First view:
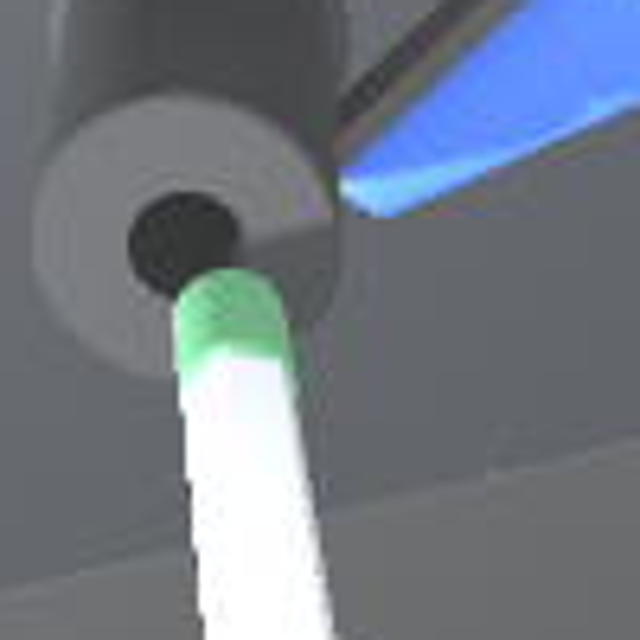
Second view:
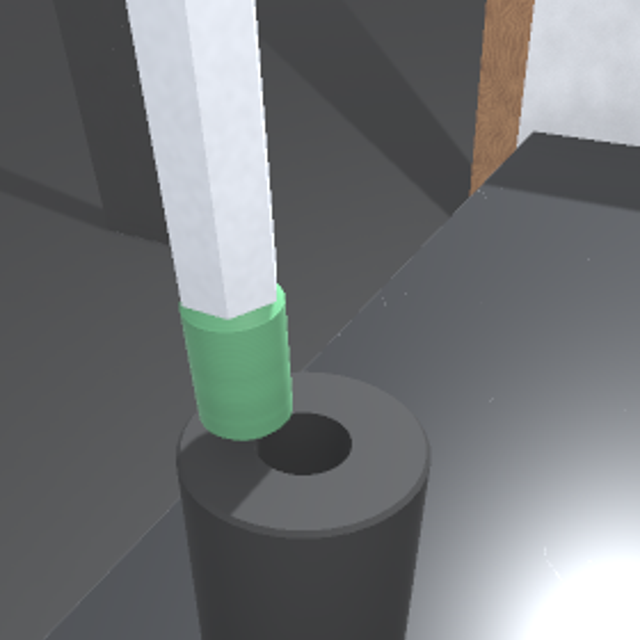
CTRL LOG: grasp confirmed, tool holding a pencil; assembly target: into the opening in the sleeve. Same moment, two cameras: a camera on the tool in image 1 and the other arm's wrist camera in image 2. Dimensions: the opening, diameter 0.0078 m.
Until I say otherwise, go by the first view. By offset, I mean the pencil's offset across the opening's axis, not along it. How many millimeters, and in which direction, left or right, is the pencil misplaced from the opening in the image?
2.8 mm, right
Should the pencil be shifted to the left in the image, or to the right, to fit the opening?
It should be shifted to the left.
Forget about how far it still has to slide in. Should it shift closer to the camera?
Yes
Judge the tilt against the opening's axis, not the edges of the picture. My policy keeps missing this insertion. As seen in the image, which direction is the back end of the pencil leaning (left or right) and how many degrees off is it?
Right, 4 degrees
